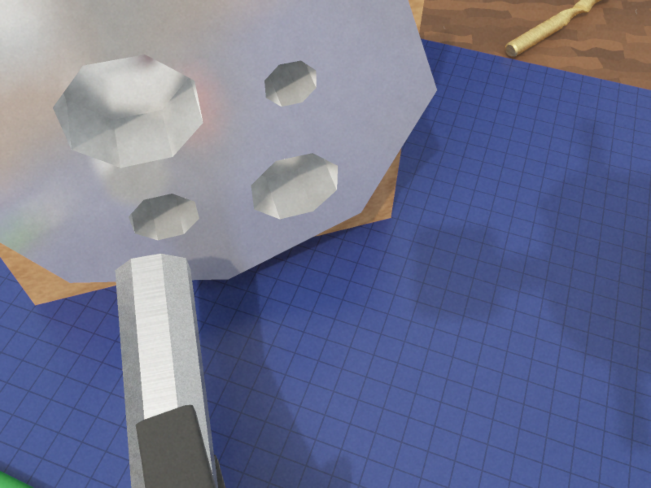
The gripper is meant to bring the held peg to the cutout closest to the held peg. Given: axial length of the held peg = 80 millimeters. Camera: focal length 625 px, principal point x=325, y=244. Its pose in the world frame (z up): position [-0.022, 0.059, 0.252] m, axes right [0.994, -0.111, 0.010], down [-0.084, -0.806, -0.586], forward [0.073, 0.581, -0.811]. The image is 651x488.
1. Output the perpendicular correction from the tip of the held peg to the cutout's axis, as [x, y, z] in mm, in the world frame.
[7.0, 1.4, -0.5]

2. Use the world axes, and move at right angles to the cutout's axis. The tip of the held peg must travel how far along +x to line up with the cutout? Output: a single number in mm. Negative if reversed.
+7

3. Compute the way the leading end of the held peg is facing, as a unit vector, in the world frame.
[-0.09, 0.97, 0.20]

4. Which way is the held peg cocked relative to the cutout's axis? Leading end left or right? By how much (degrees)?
Right, 4.4°

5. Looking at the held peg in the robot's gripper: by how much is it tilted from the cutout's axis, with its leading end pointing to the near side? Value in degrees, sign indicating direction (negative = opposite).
+12.2

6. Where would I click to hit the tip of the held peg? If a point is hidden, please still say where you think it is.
x=153, y=269

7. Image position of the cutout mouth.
x=164, y=217

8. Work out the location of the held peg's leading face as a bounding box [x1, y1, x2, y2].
[116, 254, 189, 283]

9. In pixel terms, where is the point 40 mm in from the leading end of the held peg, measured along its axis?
x=165, y=383

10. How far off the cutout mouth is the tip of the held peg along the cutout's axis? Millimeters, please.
22 mm

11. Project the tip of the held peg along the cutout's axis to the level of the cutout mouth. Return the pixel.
x=145, y=221
